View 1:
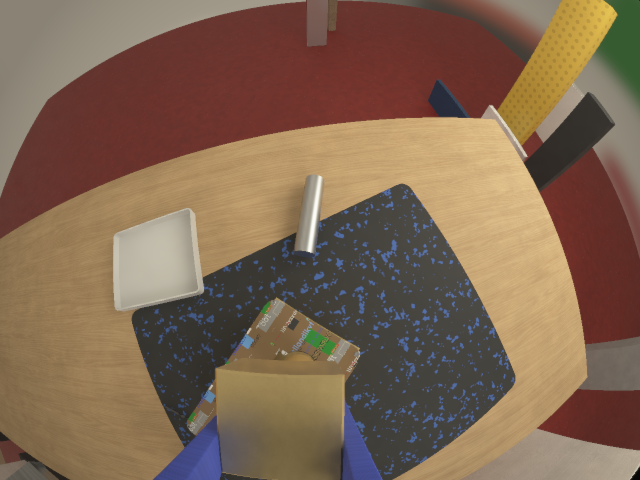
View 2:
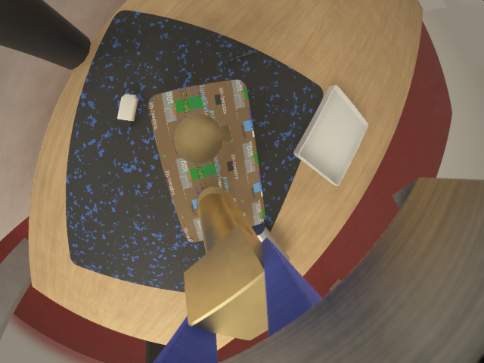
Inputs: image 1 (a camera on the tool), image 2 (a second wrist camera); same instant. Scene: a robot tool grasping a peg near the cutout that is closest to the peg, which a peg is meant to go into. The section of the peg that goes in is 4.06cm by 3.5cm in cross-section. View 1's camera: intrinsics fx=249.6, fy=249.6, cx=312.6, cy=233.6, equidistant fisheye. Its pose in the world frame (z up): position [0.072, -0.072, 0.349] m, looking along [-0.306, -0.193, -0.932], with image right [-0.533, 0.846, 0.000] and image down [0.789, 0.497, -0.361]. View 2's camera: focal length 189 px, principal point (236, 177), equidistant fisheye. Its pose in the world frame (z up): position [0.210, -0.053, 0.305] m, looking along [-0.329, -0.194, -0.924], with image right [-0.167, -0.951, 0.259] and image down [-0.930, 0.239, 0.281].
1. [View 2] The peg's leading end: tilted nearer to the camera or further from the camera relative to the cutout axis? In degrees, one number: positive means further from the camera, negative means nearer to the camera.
0

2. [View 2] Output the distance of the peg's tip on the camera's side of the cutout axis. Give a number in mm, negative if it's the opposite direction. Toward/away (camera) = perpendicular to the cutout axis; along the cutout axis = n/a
-0.9

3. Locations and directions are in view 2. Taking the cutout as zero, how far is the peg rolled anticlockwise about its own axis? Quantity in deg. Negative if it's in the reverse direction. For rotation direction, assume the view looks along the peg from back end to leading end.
32

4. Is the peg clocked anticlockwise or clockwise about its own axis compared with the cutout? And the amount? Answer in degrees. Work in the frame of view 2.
32° anticlockwise

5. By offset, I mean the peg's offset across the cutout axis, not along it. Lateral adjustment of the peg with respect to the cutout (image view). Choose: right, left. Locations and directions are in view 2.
Right
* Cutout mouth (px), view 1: (297, 370)
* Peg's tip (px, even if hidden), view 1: (298, 372)
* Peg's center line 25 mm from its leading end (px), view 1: (296, 378)
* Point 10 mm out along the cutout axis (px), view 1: (296, 372)
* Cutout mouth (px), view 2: (213, 202)
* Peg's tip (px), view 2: (213, 207)
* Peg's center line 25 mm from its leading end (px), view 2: (217, 218)
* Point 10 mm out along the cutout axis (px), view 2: (214, 206)
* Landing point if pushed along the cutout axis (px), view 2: (212, 203)
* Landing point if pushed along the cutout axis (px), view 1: (299, 370)

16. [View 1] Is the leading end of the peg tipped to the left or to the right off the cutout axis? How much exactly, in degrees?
0°

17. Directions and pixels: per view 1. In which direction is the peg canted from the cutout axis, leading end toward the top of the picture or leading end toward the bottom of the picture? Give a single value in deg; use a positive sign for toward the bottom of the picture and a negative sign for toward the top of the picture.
0
